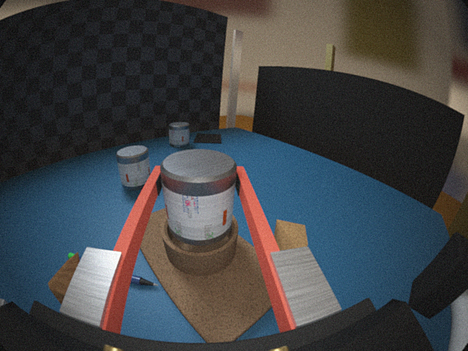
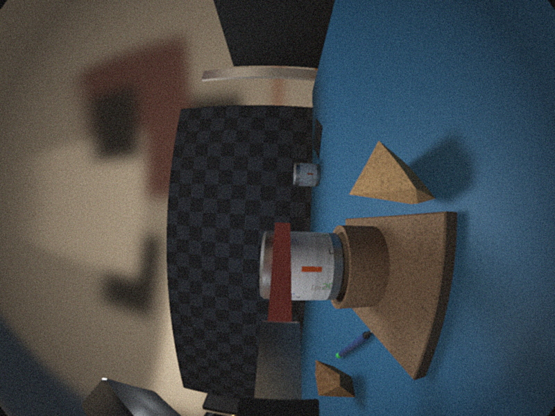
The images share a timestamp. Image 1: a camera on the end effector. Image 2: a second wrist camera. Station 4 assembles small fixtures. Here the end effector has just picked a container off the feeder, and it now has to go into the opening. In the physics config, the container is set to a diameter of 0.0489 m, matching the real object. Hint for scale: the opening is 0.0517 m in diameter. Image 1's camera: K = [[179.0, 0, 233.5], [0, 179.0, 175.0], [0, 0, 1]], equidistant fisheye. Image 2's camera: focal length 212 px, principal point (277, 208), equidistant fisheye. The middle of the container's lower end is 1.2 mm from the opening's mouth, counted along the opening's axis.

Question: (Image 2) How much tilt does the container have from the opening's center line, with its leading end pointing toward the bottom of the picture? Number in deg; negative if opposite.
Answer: 0
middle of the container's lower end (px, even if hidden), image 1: (200, 223)
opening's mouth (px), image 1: (199, 224)
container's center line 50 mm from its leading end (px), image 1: (198, 164)
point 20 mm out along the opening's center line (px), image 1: (198, 204)
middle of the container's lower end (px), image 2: (335, 266)
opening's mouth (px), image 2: (337, 267)
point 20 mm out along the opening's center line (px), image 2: (310, 266)
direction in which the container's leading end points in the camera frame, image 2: [1.00, 0.05, -0.01]
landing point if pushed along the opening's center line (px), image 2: (337, 266)
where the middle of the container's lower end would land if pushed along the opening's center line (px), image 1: (200, 224)
